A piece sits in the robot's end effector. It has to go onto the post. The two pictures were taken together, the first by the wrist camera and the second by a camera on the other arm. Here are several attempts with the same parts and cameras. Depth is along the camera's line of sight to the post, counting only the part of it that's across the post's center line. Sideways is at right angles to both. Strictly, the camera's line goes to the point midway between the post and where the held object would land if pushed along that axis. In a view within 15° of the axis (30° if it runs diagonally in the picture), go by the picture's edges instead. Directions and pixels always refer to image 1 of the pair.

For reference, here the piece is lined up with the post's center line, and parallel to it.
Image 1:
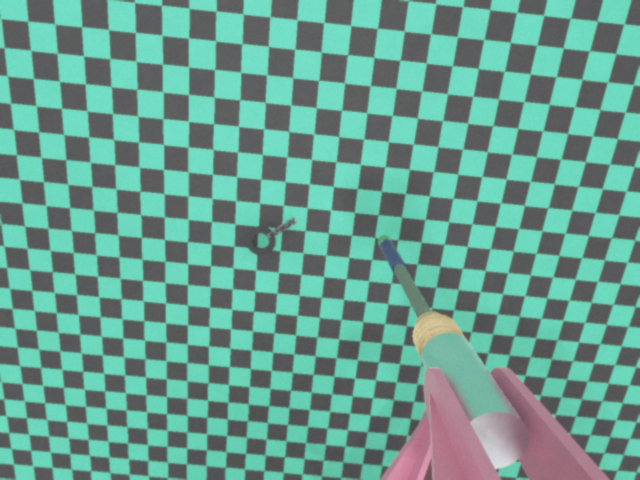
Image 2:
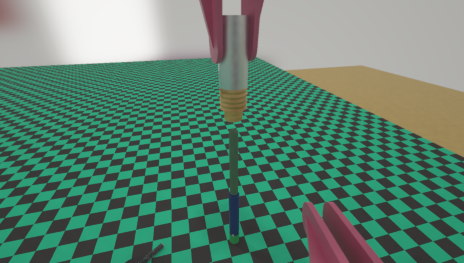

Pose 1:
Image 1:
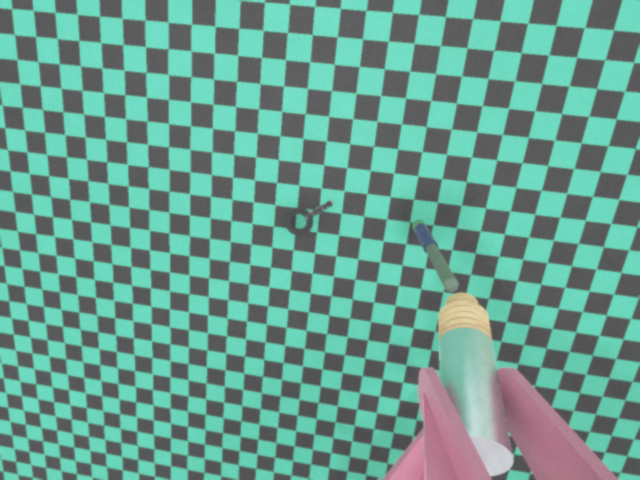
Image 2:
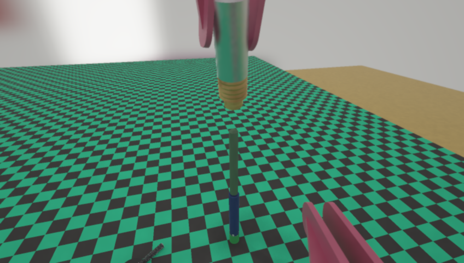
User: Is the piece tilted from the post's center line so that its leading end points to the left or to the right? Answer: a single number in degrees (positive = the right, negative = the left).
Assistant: 14
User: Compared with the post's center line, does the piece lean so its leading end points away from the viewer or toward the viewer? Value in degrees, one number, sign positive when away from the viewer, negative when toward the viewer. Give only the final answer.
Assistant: -10
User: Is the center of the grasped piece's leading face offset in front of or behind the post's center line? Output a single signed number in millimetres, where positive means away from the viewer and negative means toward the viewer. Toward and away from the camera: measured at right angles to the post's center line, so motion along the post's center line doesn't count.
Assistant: 0.1

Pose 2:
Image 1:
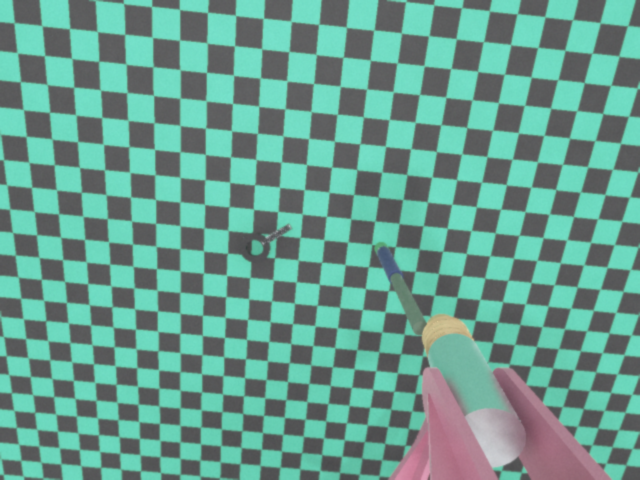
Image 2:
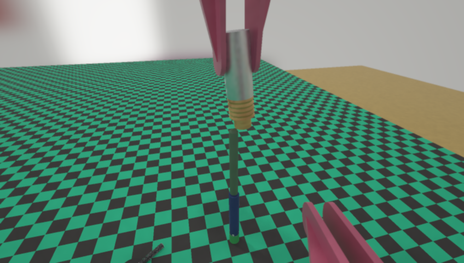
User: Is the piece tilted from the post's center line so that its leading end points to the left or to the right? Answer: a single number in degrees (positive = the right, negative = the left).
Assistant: 4
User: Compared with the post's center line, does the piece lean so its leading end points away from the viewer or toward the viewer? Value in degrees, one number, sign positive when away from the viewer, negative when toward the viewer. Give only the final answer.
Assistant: 4

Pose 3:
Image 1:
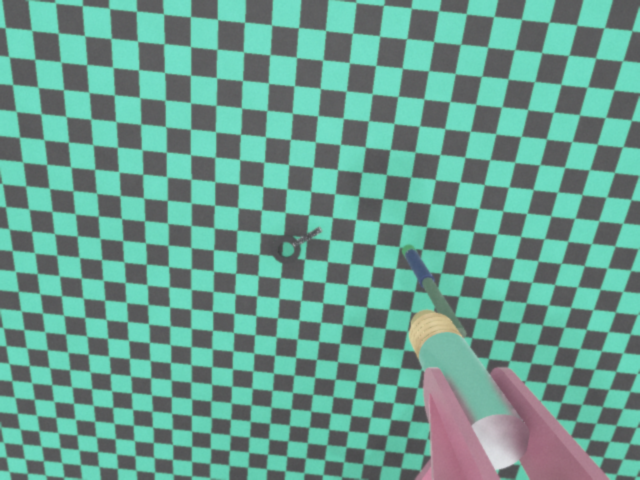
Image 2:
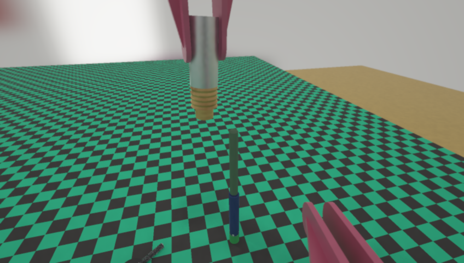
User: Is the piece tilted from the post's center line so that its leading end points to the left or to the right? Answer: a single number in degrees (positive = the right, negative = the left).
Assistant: -3
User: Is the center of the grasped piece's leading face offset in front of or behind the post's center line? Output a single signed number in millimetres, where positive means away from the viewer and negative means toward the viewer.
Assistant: -17.5
